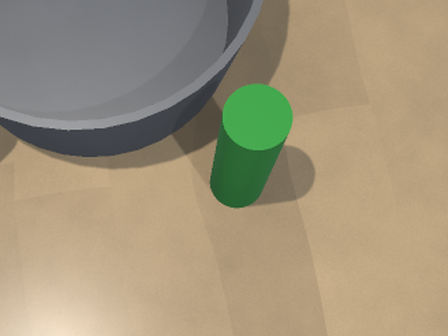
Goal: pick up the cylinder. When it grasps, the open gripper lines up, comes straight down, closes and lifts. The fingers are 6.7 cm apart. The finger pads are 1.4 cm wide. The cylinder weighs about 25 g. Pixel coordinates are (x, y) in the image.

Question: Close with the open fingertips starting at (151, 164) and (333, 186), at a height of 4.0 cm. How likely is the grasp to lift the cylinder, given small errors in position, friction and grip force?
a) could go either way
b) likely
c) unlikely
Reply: a
